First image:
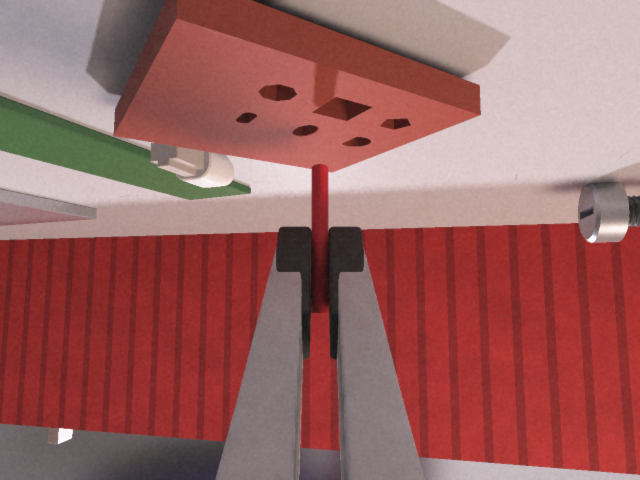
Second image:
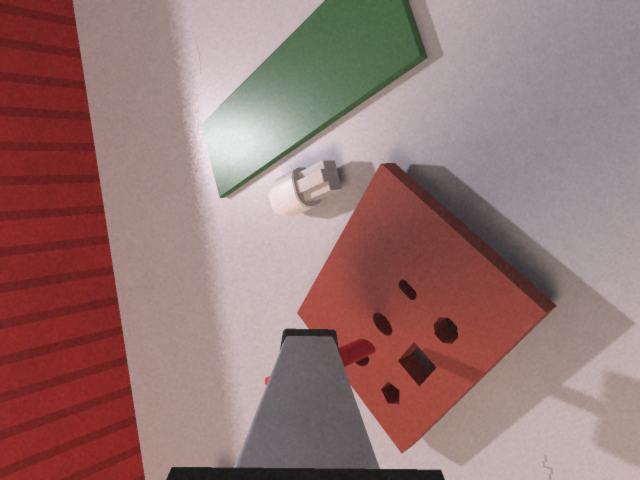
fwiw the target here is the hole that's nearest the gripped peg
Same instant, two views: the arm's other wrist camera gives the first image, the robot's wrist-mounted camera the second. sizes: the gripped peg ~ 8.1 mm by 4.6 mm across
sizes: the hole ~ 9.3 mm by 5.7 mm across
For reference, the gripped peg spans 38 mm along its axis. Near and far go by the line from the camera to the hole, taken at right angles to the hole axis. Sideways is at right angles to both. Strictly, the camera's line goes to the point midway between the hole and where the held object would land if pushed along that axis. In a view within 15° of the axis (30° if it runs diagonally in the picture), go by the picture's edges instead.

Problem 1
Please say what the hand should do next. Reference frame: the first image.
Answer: Roll the gripped peg 33 degrees clockwise, as seen from its rear end. Shift the gripped peg 4.0 mm left and 2.3 mm farther from the camera. Then guide it straight in.
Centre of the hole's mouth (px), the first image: [305, 130]
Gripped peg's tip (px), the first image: [319, 168]
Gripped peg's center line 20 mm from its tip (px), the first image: [319, 242]
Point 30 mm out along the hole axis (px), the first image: [304, 239]
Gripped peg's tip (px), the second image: [365, 346]
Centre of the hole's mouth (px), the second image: [382, 324]
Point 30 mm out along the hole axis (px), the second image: [320, 349]
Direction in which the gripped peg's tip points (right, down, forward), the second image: [0.72, -0.12, 0.69]
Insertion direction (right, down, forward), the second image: [0.72, -0.12, 0.69]
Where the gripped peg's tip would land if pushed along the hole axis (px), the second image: [386, 337]
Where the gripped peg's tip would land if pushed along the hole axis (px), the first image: [319, 128]
